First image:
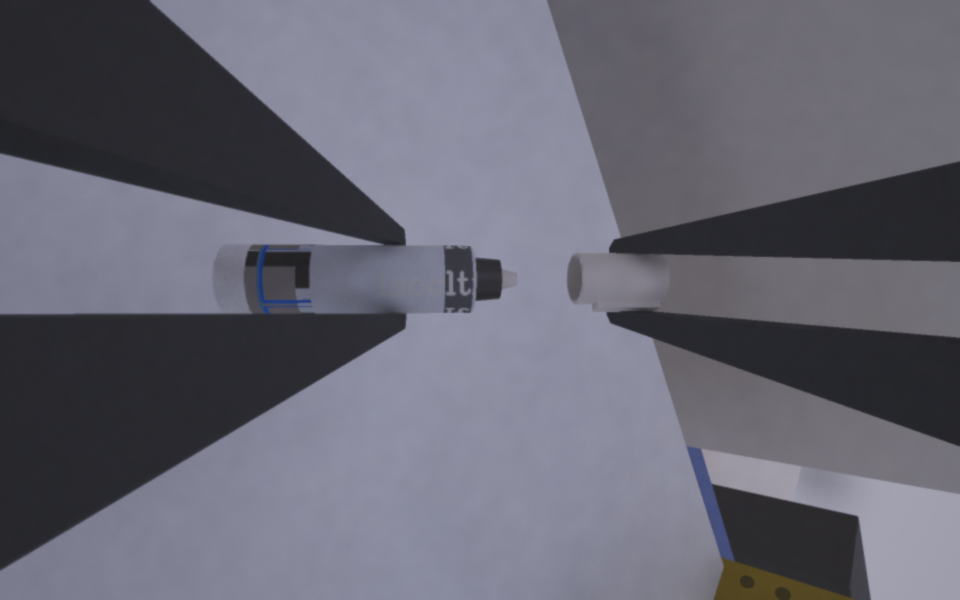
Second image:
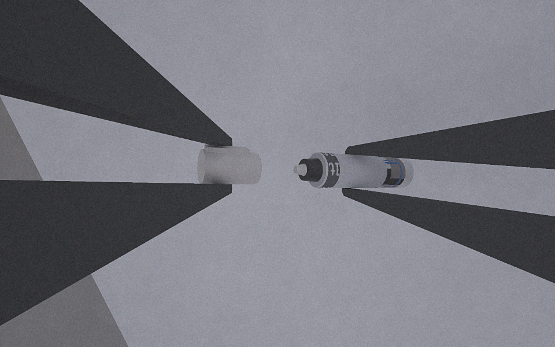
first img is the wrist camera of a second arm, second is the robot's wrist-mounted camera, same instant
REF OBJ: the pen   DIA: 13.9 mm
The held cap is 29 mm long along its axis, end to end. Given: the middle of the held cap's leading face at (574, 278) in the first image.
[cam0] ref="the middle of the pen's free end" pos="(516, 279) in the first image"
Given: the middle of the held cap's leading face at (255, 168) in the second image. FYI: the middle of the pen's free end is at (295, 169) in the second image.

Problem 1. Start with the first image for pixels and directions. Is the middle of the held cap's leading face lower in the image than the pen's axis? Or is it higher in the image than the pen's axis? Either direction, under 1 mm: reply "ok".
ok
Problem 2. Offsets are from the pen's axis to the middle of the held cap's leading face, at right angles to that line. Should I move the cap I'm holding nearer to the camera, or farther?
I should move it nearer.
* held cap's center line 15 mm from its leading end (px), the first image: (616, 278)
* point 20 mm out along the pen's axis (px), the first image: (577, 279)
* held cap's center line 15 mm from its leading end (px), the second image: (228, 167)
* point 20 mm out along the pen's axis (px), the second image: (262, 168)
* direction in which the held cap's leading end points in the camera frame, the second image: [0.89, 0.03, 0.46]
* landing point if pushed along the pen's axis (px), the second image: (289, 169)
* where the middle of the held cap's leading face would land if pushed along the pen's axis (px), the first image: (512, 278)
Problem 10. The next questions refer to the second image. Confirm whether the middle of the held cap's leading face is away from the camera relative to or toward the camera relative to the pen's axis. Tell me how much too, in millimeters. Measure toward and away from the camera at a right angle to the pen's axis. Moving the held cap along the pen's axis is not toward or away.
6.9 mm away
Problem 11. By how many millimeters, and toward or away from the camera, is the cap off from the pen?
6.9 mm away from the camera.
